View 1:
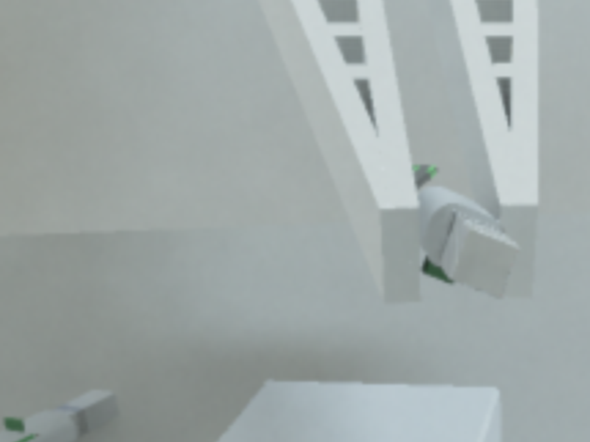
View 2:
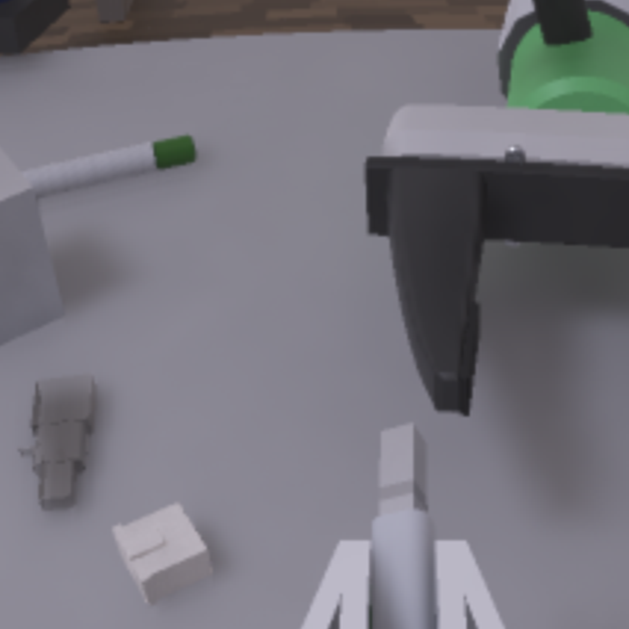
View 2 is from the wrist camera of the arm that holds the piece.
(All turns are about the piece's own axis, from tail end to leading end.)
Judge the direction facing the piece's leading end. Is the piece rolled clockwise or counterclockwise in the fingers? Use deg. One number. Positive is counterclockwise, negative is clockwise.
-23.1
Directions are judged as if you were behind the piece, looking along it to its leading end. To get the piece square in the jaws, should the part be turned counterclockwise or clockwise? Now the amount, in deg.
23.1° clockwise
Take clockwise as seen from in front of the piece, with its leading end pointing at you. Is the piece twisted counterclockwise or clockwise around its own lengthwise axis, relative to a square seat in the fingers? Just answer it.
Clockwise
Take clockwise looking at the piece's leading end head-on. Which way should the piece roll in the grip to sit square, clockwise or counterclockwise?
Counterclockwise
